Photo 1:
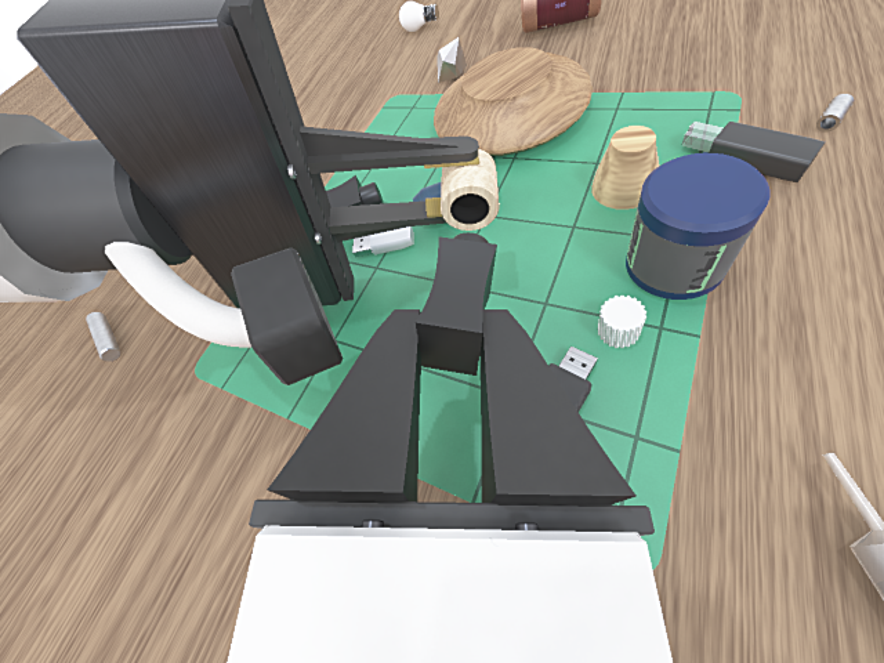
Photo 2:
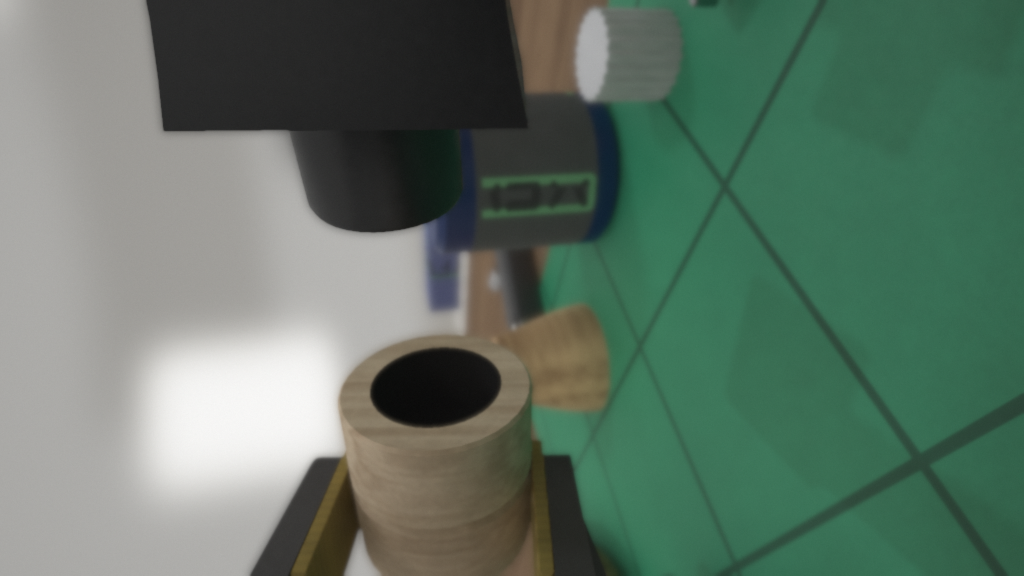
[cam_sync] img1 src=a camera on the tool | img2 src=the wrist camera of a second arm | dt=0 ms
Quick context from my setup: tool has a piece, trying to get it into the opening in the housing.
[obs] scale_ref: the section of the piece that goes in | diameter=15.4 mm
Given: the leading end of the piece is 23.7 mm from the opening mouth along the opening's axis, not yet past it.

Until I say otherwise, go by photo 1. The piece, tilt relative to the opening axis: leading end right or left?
Right

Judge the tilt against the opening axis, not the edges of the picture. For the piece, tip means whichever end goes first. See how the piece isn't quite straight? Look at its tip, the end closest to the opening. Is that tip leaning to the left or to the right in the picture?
Right

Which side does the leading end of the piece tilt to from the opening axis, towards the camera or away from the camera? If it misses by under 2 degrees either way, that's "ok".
ok

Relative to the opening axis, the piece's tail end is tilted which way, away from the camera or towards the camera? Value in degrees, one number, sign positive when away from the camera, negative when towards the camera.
-1
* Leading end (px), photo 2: (387, 195)
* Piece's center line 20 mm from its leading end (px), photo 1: (461, 290)
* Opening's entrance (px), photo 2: (436, 383)
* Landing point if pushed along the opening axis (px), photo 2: (409, 384)
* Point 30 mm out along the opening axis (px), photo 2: (415, 131)
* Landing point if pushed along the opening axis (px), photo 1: (469, 203)
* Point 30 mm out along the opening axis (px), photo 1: (471, 266)
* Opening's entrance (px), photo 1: (469, 209)

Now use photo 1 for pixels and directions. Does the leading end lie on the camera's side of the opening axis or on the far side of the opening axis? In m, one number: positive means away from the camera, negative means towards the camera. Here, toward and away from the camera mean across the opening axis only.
-0.0033

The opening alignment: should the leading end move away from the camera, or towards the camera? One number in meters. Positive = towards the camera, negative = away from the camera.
-0.0033

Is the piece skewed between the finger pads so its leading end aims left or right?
Right
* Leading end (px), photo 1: (470, 247)

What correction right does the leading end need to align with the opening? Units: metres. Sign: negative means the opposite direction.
0.0001

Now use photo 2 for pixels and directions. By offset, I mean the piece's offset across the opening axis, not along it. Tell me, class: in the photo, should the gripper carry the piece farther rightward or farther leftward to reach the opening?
It should carry it farther rightward.

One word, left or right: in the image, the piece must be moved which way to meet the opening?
right
